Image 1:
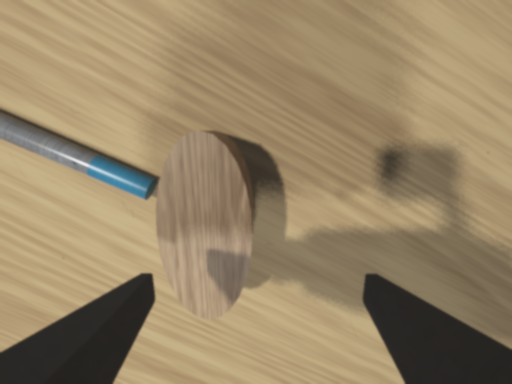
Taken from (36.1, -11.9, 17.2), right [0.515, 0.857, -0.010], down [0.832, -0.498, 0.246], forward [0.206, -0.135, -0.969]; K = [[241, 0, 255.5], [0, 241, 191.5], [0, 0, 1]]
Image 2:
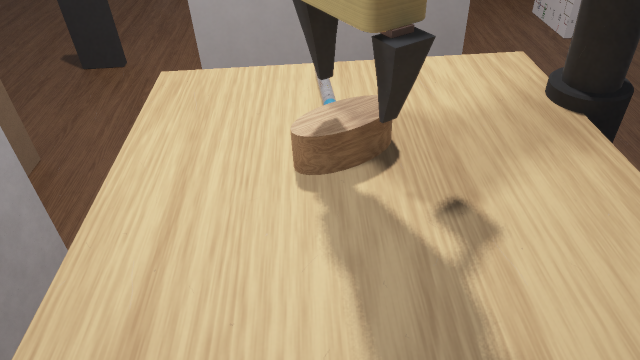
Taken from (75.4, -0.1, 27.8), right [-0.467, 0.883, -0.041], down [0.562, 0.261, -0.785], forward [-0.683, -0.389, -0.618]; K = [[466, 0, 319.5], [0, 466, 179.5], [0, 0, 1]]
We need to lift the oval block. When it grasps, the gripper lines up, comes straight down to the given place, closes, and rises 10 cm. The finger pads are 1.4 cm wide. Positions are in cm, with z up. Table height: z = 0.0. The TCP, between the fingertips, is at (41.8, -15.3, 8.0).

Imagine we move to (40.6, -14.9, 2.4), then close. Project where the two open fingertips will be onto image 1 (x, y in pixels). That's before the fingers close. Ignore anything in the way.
(182, 216) and (324, 216)

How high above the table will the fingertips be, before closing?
2.4 cm

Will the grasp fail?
Yes.
